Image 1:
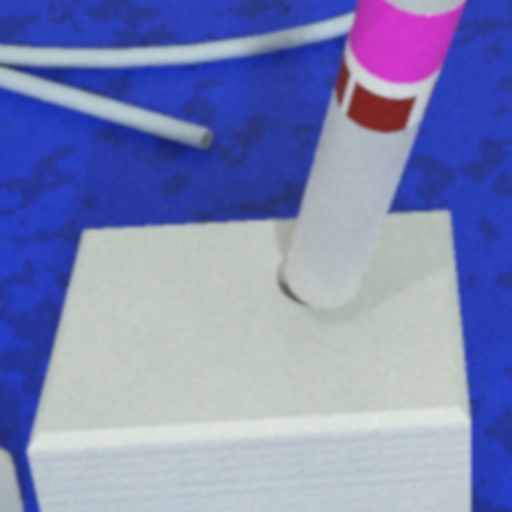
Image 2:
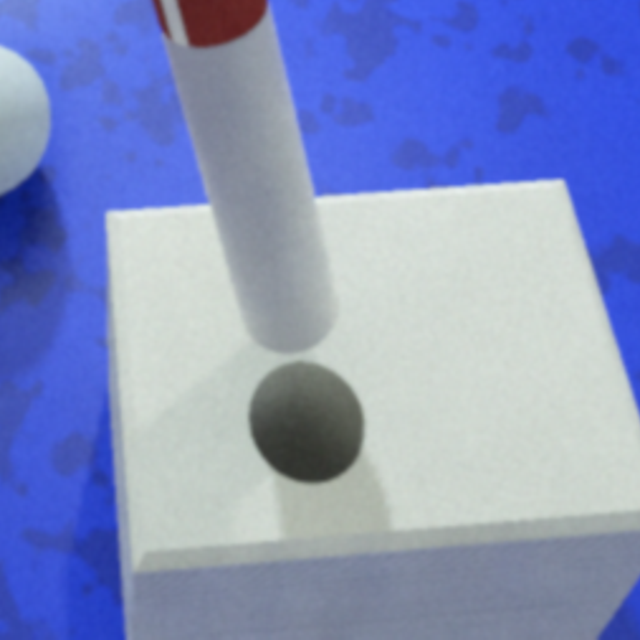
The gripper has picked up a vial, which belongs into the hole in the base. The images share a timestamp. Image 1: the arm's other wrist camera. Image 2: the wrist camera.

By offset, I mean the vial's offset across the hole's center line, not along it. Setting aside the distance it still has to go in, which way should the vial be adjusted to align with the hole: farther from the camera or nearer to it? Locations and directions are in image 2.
Nearer

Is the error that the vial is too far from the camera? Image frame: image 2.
Yes

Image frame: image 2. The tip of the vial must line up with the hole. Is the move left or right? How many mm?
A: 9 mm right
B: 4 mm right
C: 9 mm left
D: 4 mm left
B

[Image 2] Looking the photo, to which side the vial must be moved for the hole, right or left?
Right

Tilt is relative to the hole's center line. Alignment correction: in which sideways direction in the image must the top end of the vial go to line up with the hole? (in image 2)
Right

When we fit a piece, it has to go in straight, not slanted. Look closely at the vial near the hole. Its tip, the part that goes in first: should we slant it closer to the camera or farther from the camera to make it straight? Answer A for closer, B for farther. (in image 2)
B

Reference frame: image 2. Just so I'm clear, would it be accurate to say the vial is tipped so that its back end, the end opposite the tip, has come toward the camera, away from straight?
No

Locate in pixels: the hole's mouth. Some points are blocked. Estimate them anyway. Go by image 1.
(320, 272)

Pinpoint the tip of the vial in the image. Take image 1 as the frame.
(323, 274)

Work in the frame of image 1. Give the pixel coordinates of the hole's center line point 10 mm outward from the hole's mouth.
(316, 224)

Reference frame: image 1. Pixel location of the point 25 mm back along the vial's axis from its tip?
(352, 183)

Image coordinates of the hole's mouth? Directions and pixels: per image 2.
(306, 420)

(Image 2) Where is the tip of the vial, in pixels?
(291, 315)

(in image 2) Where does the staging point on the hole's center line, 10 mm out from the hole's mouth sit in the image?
(314, 384)

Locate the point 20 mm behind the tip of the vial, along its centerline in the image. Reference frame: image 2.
(259, 191)

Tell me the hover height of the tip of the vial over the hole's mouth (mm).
8

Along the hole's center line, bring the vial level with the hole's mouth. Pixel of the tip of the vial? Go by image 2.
(286, 346)

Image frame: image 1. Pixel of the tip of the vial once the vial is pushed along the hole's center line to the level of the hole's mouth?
(325, 314)

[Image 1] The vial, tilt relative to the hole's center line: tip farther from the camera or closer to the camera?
Farther
